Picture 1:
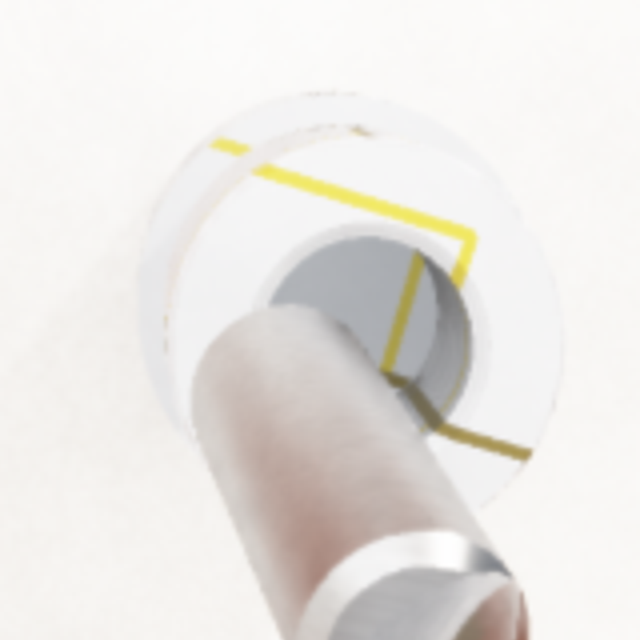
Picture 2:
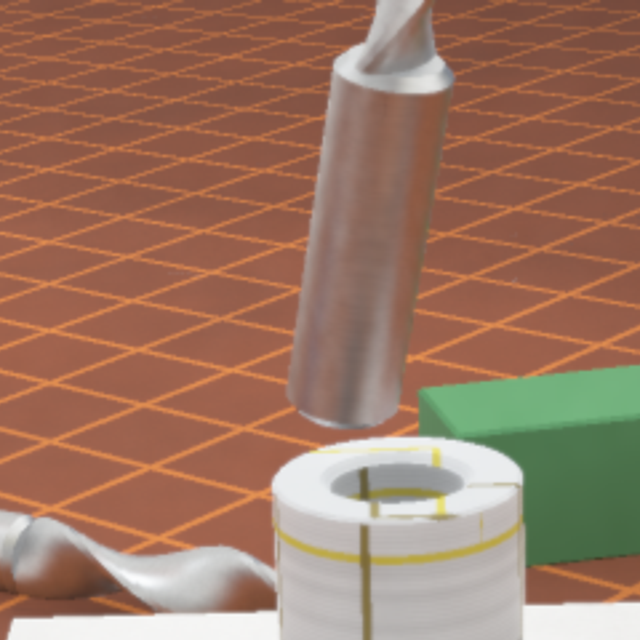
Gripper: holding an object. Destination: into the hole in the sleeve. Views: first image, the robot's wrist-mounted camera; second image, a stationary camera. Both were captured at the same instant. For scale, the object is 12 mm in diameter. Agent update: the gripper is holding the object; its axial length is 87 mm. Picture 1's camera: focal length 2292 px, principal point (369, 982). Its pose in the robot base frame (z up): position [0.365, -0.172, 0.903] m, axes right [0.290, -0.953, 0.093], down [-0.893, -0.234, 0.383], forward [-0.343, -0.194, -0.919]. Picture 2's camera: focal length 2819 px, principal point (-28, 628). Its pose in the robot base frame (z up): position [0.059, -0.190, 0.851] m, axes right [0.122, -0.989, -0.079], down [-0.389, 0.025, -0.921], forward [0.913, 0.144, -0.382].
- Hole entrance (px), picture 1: (368, 351)
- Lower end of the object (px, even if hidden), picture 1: (280, 393)
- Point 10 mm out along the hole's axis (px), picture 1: (382, 372)
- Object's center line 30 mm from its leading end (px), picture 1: (380, 582)
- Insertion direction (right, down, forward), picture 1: [-0.09, -0.38, 0.92]
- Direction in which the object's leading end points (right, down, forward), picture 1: [-0.21, -0.54, 0.81]
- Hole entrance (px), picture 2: (396, 476)
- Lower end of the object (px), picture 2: (340, 408)
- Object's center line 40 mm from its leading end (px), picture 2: (397, 50)
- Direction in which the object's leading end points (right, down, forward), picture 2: [-0.07, 0.85, 0.53]
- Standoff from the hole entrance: 9.1 mm
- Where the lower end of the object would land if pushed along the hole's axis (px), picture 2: (343, 488)
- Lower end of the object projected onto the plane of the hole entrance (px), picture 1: (272, 373)
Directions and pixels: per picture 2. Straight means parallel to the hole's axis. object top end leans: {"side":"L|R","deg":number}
{"side":"R","deg":10}
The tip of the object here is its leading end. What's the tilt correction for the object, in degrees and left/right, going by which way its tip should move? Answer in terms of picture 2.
10° right
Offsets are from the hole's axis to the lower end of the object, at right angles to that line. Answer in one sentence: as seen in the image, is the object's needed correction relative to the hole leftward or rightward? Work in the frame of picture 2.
Its needed correction is rightward.
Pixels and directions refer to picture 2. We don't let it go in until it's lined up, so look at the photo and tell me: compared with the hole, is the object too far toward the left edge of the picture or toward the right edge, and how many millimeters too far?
Toward the left edge, 5.8 mm
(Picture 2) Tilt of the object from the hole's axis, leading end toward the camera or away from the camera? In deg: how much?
Away, 8°
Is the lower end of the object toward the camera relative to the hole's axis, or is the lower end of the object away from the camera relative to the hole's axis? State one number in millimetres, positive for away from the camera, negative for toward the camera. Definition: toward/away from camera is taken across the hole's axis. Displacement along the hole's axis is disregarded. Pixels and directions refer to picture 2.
-3.2
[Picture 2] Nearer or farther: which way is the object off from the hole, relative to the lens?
Nearer
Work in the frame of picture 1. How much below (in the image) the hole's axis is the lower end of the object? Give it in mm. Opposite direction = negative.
1.4
